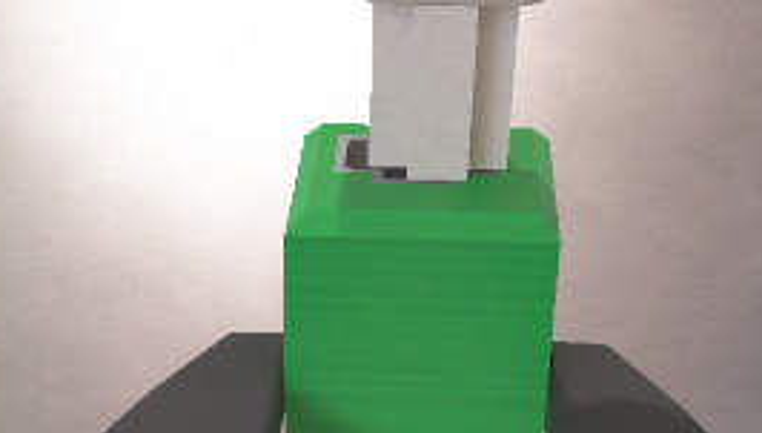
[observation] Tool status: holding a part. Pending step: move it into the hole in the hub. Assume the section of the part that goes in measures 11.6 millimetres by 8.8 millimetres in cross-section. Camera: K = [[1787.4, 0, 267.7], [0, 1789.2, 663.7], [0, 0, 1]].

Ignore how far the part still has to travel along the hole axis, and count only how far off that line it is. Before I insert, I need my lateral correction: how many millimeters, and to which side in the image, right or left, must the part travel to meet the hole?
1.8 mm, left
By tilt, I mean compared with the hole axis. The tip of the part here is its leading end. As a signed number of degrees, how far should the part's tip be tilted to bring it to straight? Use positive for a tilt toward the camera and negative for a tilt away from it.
+5°
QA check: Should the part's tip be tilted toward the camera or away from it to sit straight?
The tip should be tilted 5° toward the camera.
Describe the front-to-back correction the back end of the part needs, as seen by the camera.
Leaning away from the camera
